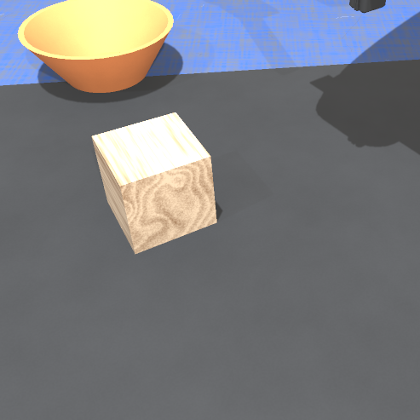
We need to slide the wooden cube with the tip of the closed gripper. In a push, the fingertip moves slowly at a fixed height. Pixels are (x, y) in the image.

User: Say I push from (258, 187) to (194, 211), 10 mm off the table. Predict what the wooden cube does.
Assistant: It slides, and turns clockwise by about 25° (seen from above).
